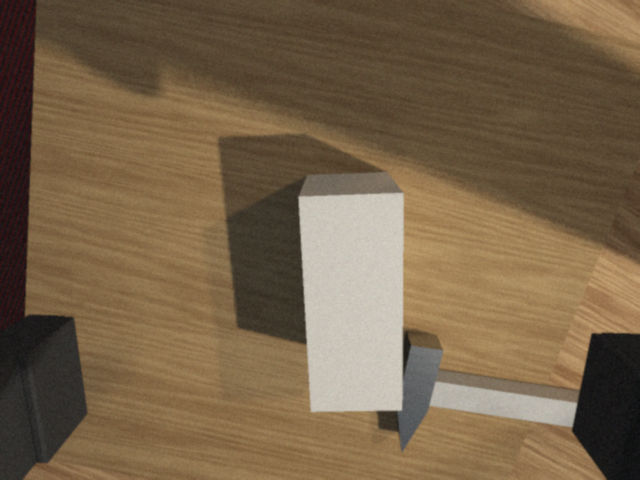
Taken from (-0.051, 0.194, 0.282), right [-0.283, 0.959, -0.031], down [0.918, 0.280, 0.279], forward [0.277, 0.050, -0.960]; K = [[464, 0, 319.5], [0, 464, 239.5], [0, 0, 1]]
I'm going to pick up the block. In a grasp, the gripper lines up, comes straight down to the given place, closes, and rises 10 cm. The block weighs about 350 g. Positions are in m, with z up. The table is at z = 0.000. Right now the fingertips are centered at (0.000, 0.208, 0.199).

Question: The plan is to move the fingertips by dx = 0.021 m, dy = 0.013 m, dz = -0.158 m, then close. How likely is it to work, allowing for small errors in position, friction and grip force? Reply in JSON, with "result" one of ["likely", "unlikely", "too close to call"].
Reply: {"result": "likely"}
